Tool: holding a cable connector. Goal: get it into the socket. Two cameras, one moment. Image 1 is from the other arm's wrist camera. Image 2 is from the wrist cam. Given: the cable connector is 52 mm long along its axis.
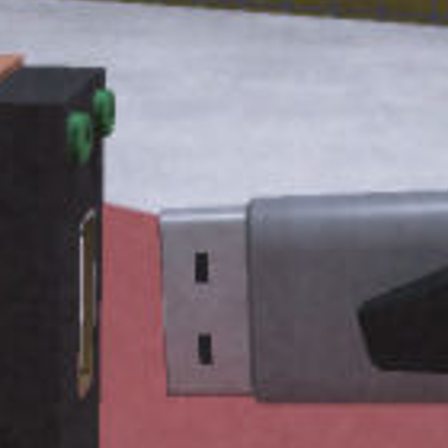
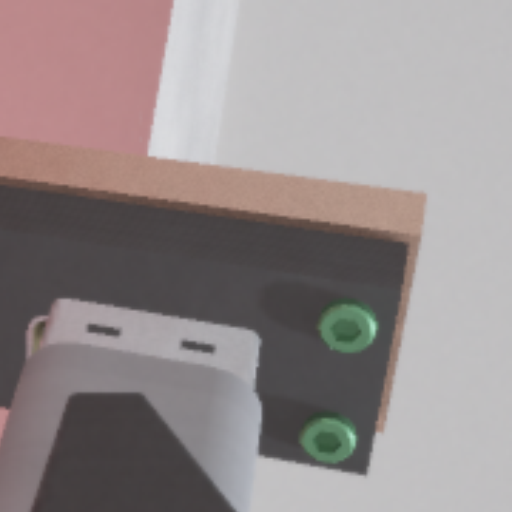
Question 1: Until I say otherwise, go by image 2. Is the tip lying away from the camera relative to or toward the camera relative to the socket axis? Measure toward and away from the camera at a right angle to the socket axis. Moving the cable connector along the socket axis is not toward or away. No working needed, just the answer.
toward
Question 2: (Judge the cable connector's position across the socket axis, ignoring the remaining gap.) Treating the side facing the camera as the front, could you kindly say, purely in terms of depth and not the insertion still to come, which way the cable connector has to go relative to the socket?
Toward the back
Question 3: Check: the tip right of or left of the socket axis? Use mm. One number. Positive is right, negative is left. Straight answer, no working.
1.9
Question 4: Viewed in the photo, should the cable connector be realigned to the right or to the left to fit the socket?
Left
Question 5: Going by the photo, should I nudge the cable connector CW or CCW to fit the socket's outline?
Nudge it 3.6° CCW.
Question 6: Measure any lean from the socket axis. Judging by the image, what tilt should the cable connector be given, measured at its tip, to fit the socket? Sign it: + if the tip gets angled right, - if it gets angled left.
5.4°
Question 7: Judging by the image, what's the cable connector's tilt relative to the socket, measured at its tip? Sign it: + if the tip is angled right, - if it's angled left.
-5.4°
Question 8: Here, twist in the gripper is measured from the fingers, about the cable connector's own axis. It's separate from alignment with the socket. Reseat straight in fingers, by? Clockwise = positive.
-3.8°
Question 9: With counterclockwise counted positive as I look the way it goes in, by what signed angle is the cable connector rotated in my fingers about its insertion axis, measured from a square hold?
-3.8°
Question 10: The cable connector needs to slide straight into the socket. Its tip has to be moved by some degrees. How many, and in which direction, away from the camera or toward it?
3.7 degrees, away from the camera.
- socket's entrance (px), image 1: (86, 303)
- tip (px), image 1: (165, 302)
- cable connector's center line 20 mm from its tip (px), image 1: (327, 299)
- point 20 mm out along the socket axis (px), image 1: (233, 315)
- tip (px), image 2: (151, 339)
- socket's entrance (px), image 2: (126, 361)
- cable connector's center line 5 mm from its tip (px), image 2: (146, 364)
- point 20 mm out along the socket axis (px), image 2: (90, 450)
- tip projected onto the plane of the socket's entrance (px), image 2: (172, 286)
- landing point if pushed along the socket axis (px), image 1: (68, 295)
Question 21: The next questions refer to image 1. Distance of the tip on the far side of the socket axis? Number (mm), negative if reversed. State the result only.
-13.2
